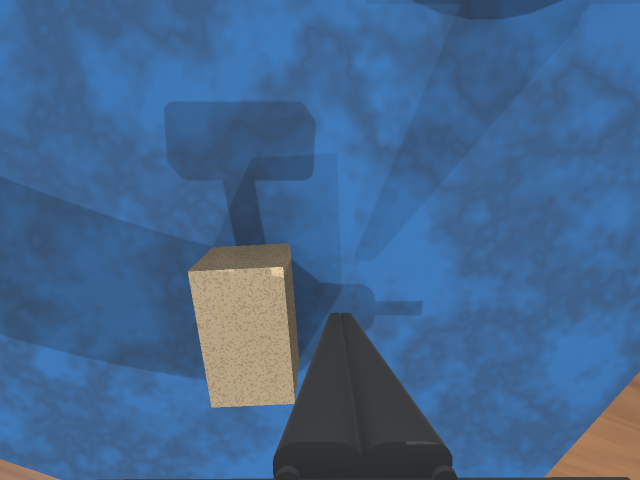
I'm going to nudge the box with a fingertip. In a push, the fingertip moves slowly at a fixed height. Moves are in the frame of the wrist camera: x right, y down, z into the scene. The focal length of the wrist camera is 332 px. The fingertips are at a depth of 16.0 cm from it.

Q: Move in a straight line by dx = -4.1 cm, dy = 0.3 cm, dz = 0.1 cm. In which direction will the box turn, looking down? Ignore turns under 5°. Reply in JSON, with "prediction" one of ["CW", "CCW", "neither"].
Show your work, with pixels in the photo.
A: The push goes from (340, 316) to (256, 322).
In the photo, it goes mostly left.
The center of mass is at (252, 322).
The push's line passes through the center of mass.
Pushing left, through the center of mass, slides it with almost no turn.
Answer: {"prediction": "neither"}

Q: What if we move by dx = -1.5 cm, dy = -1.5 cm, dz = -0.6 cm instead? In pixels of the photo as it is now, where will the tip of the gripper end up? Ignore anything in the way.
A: (309, 287)

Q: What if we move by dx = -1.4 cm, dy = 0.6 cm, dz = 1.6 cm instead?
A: (312, 320)
